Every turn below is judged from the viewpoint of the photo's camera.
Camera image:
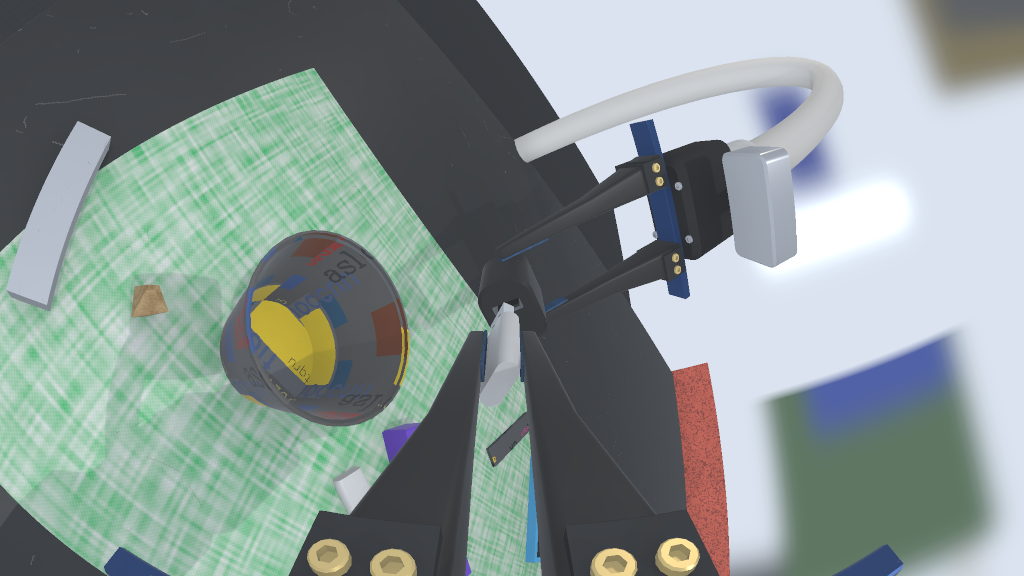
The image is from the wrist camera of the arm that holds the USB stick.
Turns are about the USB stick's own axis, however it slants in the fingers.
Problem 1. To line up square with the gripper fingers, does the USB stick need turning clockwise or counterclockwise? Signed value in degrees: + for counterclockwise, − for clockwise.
26
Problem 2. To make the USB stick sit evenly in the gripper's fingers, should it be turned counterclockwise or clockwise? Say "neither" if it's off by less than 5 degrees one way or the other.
counterclockwise
